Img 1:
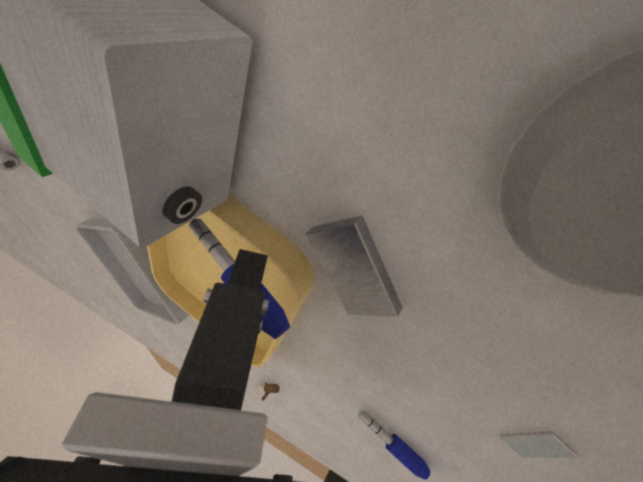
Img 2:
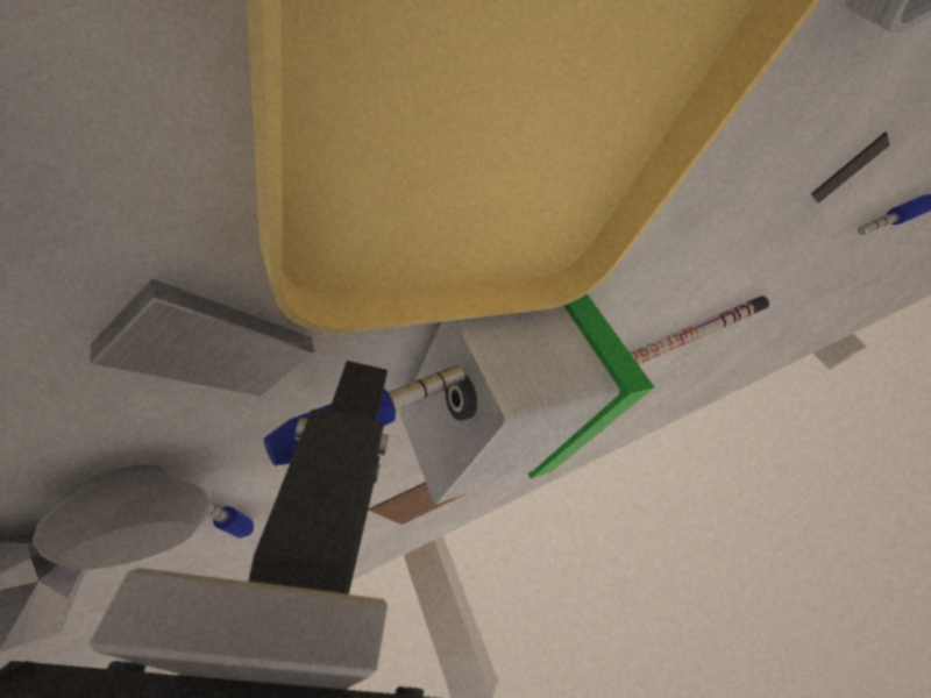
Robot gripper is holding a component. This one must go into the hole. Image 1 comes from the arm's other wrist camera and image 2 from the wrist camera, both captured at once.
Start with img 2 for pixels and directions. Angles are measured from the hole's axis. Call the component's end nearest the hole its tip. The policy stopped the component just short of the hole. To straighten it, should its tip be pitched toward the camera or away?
Its tip should be pitched toward the camera.
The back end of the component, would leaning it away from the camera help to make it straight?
Yes
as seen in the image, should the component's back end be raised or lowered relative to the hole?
it should be raised.
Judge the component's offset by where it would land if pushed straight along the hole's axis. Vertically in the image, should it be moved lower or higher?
Lower
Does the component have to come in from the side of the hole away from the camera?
No
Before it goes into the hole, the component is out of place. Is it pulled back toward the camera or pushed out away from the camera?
Pulled back
